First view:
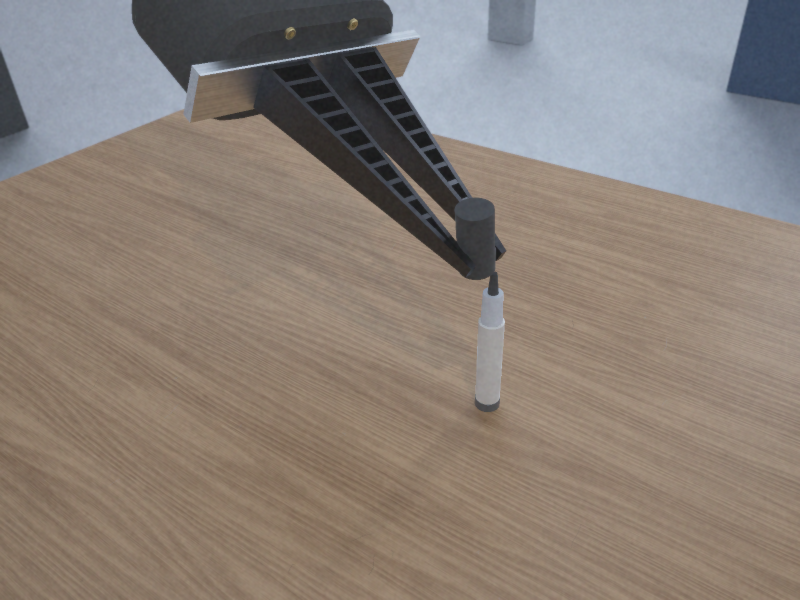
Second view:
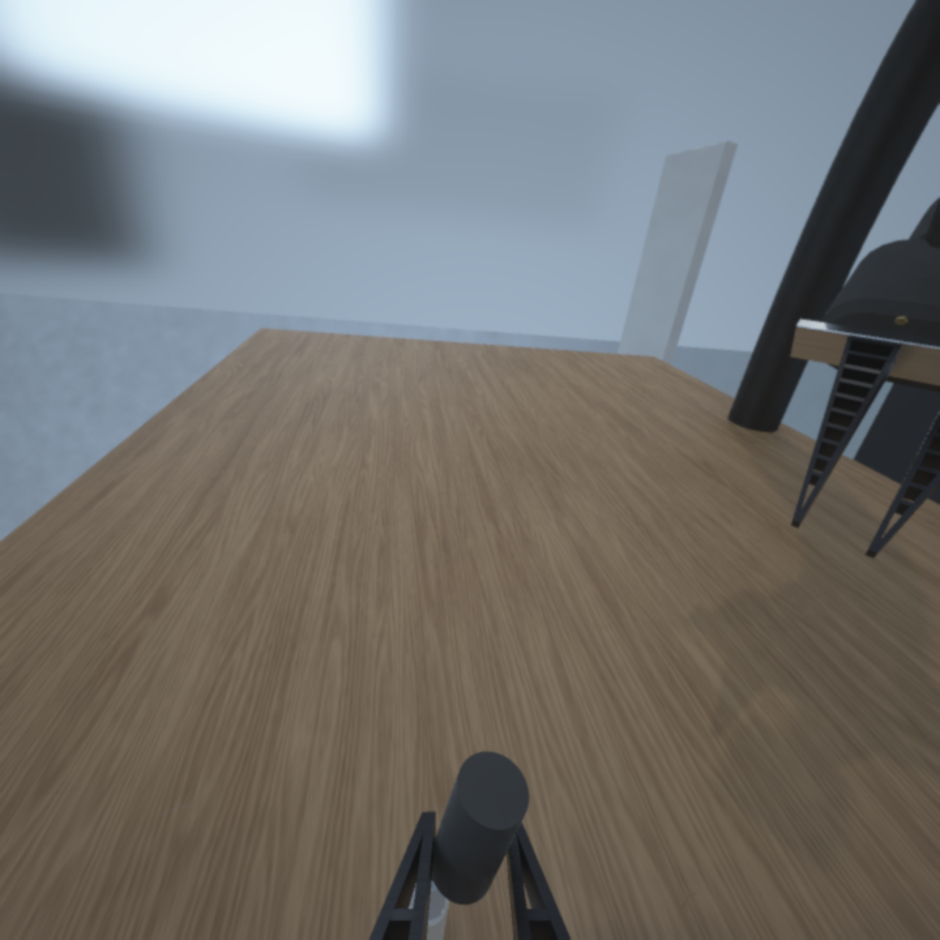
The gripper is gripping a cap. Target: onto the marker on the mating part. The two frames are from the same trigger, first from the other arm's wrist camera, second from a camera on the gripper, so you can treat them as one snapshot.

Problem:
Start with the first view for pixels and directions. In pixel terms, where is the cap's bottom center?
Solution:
(476, 268)
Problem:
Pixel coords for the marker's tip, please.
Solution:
(494, 273)
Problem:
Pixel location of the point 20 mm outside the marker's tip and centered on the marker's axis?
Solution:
(496, 230)
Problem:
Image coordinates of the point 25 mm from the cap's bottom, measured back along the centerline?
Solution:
(474, 217)
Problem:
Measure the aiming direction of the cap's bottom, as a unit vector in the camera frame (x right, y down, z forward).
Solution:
[0.09, 0.73, 0.67]
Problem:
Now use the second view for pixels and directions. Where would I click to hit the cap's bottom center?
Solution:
(461, 863)
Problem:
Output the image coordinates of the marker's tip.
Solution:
(434, 849)
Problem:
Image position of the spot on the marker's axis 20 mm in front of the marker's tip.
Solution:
(440, 802)
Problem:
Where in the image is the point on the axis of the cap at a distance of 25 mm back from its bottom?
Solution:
(488, 799)
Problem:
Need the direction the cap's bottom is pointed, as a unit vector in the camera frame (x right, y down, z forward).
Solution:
[-0.23, 0.88, 0.42]
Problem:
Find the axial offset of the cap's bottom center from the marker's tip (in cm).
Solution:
0.37 cm
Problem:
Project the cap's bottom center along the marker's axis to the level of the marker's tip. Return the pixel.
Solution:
(460, 871)
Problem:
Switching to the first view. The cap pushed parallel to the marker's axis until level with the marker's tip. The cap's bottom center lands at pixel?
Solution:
(476, 276)
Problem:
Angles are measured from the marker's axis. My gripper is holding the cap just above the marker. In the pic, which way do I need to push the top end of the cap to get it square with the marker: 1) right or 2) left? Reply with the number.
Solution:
1
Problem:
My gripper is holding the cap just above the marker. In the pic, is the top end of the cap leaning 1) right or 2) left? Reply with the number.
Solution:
2
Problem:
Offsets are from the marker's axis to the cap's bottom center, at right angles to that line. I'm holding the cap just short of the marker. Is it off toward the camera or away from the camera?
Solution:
It's off toward the camera.
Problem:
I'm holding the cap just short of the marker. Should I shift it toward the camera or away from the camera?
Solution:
I should shift it away from the camera.
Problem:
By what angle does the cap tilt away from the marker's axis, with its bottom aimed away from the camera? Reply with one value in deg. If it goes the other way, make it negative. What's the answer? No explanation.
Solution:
7
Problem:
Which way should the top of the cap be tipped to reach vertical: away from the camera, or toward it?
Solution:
away
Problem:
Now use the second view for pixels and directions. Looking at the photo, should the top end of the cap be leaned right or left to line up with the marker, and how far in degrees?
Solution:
Left, 7°
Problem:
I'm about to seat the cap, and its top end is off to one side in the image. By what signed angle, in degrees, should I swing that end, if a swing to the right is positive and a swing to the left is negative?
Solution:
-7°
